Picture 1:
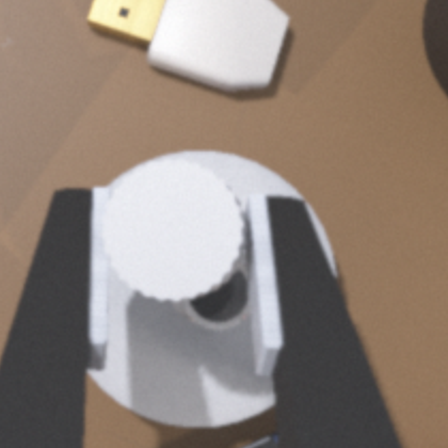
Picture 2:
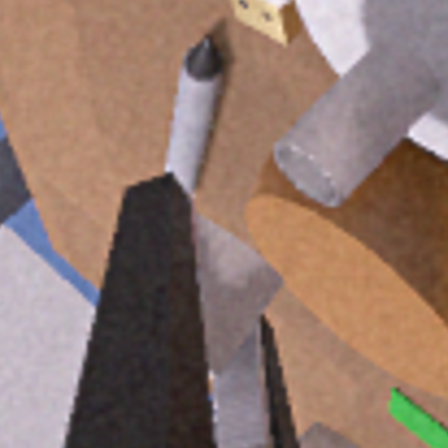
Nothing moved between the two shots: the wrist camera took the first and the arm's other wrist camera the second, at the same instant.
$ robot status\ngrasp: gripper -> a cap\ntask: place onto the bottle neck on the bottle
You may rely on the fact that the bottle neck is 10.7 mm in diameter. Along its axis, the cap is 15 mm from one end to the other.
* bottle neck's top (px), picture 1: (218, 291)
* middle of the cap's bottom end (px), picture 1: (184, 233)
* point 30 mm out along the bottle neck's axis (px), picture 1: (251, 296)
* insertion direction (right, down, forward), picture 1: [-0.01, 0.17, 0.99]
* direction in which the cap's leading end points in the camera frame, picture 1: [0.19, 0.17, 0.97]
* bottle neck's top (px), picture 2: (305, 175)
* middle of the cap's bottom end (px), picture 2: (228, 244)
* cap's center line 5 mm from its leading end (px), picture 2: (206, 275)
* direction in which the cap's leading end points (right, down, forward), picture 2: [0.59, -0.79, 0.15]
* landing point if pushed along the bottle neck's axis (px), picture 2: (281, 189)
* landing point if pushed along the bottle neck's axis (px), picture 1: (177, 236)
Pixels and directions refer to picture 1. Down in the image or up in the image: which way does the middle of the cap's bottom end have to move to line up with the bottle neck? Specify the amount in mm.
down, 7.9 mm
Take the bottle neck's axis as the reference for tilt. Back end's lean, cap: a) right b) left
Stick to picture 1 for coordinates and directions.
b
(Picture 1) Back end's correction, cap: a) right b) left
a
